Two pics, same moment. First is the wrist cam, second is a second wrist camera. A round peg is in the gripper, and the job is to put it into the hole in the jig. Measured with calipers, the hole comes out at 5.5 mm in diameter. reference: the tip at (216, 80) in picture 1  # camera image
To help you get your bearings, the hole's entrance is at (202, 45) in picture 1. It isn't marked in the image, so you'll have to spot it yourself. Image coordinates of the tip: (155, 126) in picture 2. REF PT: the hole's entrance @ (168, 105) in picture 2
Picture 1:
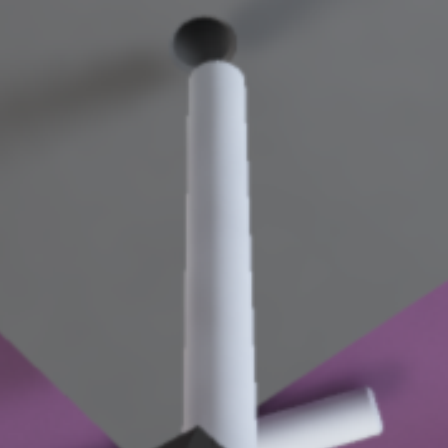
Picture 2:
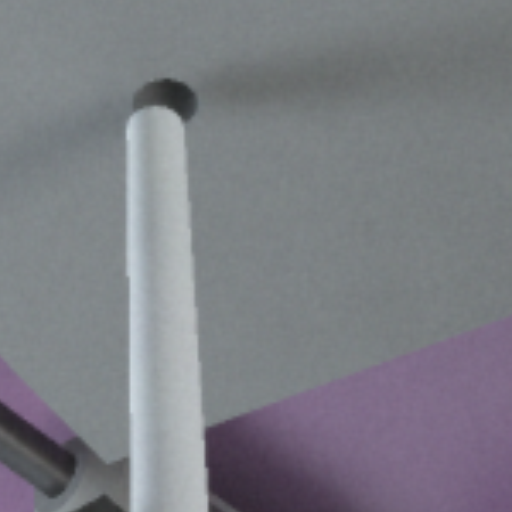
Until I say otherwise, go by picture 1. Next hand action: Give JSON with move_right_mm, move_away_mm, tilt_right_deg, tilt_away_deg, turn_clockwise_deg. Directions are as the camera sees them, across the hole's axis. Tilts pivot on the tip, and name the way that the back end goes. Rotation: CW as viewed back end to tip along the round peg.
{"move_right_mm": -0.6, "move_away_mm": -1.2, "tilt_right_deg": 7, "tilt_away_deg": -3, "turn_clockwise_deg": 0}
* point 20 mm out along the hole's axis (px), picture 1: (230, 182)
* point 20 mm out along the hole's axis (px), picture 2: (146, 274)
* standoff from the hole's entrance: 0.0040 m
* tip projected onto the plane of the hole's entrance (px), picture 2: (159, 95)
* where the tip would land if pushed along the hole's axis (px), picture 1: (211, 55)
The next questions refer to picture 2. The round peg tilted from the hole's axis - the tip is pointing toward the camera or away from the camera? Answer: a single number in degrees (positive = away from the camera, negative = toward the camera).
5
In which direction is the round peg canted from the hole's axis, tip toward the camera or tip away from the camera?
away
